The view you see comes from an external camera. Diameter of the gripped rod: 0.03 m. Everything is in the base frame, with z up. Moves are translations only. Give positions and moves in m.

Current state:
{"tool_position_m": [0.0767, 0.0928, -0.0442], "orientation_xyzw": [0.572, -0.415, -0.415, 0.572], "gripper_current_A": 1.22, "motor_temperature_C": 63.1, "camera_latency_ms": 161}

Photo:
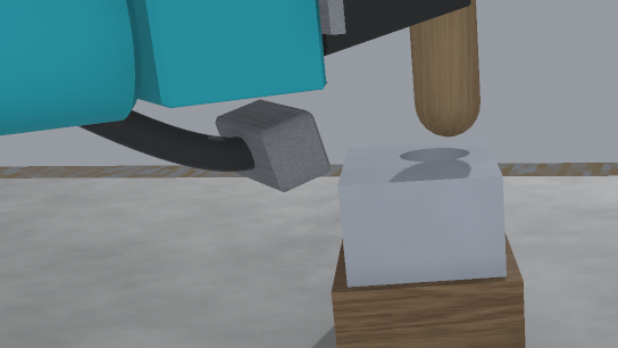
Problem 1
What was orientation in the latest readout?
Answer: [0.572, -0.415, -0.415, 0.572]
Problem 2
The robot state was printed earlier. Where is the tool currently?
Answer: [0.0767, 0.0928, -0.0442]
